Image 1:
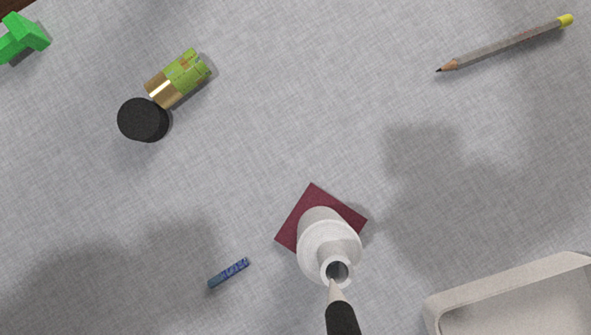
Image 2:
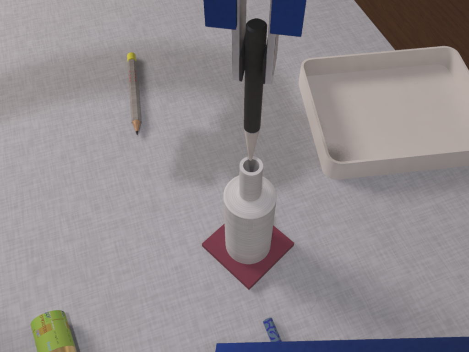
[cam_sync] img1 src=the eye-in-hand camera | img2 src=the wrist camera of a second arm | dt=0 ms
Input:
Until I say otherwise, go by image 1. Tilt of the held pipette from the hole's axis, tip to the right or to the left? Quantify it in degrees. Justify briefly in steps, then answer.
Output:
Tip at (331, 280)
30 mm back along its center line: (338, 310)
If it were straight, that would be at (340, 310)
The difference has a component of 2.0 px to the left
At about 2.93 px/mm, that's 2.0 / 2.93 = 0.7 mm
Its rear end leans asin(0.7 / 30) = 1° that way, so its tip points to the right
So: right, 1°
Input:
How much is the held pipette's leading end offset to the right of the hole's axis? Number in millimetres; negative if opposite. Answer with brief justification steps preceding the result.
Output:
Tip at (331, 280), hole at (337, 272)
Gap along the axis ≈ 12.1 mm
Pushed straight in, it lands at (329, 272)
Its miss has a component of 7.4 px to the left
Scale that way ≈ 2.11 px/mm
Offset = 7.4 / 2.11 = 3.5 mm
So: -3.5
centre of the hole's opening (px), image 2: (251, 165)
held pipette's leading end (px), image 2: (250, 159)
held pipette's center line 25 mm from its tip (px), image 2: (251, 135)
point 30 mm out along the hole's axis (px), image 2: (252, 137)
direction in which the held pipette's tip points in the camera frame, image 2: [0.00, 0.54, 0.84]
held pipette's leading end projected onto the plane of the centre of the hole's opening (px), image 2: (250, 170)
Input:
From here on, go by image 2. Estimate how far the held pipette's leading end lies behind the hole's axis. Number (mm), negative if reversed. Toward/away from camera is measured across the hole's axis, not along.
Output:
-3.7
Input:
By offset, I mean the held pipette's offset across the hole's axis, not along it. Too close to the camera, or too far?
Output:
Too close.
